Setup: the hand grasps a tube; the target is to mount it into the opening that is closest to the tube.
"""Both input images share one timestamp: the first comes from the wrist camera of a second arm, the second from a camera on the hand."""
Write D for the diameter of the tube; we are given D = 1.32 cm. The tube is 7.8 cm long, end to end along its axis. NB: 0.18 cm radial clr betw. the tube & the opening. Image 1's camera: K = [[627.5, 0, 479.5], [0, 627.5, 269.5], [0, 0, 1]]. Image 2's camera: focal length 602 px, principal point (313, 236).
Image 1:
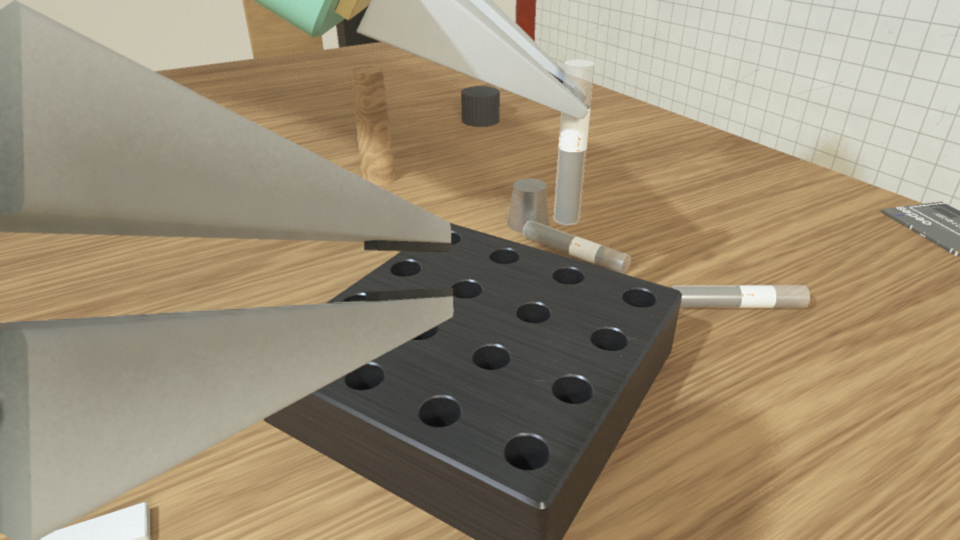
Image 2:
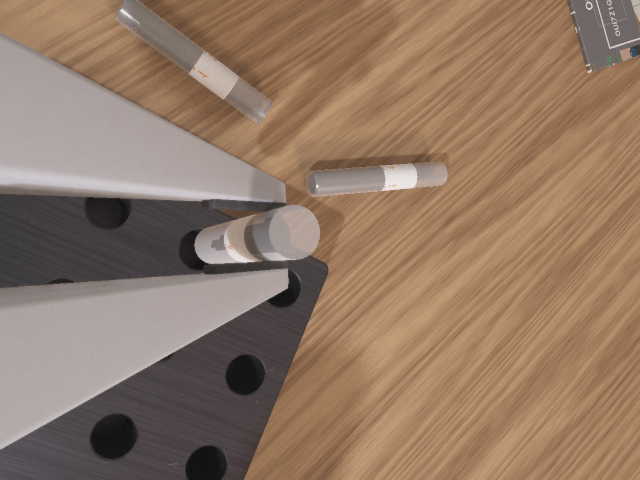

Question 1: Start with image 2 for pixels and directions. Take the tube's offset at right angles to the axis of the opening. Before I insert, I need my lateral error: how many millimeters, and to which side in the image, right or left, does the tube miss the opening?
3.1 mm, left
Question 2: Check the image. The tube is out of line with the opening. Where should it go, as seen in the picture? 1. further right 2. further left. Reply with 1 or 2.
1
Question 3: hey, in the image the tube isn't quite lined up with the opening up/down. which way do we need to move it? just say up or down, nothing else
down
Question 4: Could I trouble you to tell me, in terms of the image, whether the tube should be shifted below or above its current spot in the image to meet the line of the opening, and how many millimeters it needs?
Below, 0.9 mm
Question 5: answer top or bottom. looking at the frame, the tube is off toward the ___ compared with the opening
top
